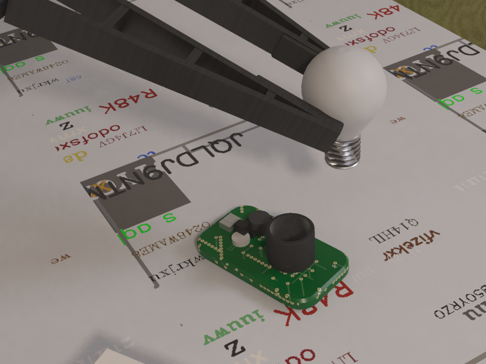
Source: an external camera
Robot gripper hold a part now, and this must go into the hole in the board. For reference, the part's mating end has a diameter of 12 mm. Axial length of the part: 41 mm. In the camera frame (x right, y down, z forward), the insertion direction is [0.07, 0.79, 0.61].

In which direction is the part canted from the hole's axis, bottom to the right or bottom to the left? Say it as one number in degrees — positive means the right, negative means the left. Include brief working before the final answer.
Bottom at (342, 160)
30 mm back along its center line: (343, 80)
If it were straight, that would be at (343, 82)
The difference has a component of 0.9 px to the right
At about 3.25 px/mm, that's 0.9 / 3.25 = 0.3 mm
Its top leans asin(0.3 / 30) = 1° that way, so its bottom points to the left
So: -1
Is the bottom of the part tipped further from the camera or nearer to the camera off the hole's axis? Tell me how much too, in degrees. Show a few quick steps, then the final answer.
If it were straight, the part would be seen about 54° from end-on
It's seen about 55° from end-on
Its top leans 55 - 54 = 1° further from the camera, so its bottom points nearer to the camera
So: Nearer, 1 degree
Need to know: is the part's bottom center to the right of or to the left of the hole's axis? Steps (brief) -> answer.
Bottom at (342, 160), hole at (290, 227)
Gap along the axis ≈ 16.4 mm
Pushed straight in, it lands at (342, 198)
Its miss has a component of 52.4 px to the right
Scale that way ≈ 2.96 px/mm
Offset = 52.4 / 2.96 = 17.7 mm
So: Right
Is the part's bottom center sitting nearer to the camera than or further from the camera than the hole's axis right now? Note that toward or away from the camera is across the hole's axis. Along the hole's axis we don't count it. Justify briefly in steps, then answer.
Bottom at (342, 160), hole at (290, 227)
Gap along the axis ≈ 16.4 mm
Pushed straight in, it lands at (342, 198)
Its miss has a component of 28.7 px further from the camera
Scale that way ≈ 1.9 px/mm
Offset = 28.7 / 1.9 = 15.1 mm
So: Further
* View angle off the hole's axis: 49 degrees
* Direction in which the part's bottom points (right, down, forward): [0.06, 0.81, 0.59]
